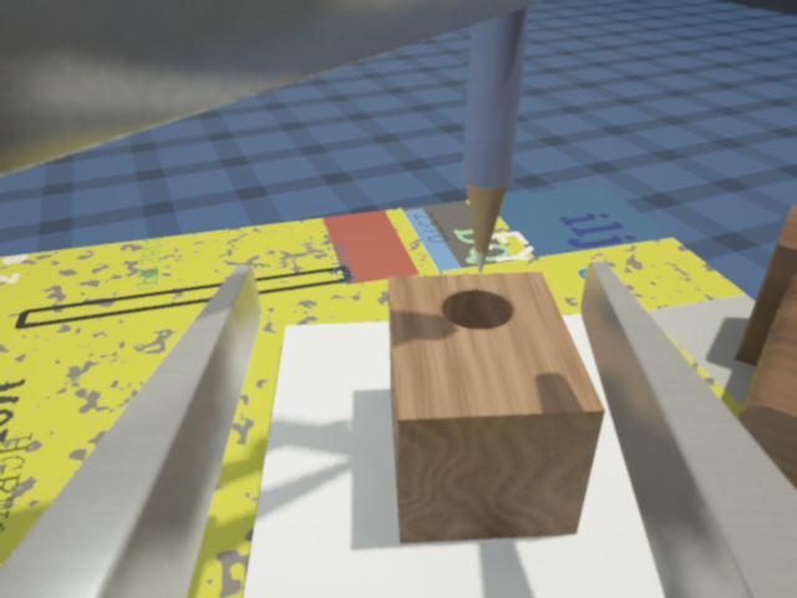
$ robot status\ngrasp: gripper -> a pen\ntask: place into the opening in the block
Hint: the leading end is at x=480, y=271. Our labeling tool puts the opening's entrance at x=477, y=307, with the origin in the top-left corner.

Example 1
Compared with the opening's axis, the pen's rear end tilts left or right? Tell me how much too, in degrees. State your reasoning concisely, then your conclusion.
Leading end at x=480, y=271
30 mm back along its center line: x=490, y=133
If it were straight, that would be at x=489, y=137
The difference has a component of 0.9 px right
At about 5.24 px/mm, that's 0.9 / 5.24 = 0.2 mm
Its rear end leans asin(0.2 / 30) = 0° that way
Final answer: 0°

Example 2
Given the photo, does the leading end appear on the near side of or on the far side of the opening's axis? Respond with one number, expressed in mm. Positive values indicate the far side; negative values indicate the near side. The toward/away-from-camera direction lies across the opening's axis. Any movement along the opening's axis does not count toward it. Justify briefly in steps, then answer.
Leading end at x=480, y=271, opening at x=477, y=307
Gap along the axis ≈ 15.4 mm
Pushed straight in, it lands at x=475, y=328
Its miss has a component of 21.5 px to the near side
Scale that way ≈ 2.45 px/mm
Offset = 21.5 / 2.45 = 8.8 mm
Final answer: -8.8

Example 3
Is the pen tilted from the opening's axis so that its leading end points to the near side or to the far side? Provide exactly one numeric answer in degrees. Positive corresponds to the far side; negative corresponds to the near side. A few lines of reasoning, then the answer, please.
Leading end at x=480, y=271
30 mm back along its center line: x=490, y=133
If it were straight, that would be at x=489, y=137
The difference has a component of 4.3 px to the far side
At about 1.78 px/mm, that's 4.3 / 1.78 = 2.4 mm
Its rear end leans asin(2.4 / 30) = 5° that way, so its leading end points to the near side
Final answer: -5
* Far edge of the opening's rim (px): x=478, y=288
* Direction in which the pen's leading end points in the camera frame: [-0.01, 0.87, 0.49]
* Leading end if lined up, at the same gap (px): x=481, y=251
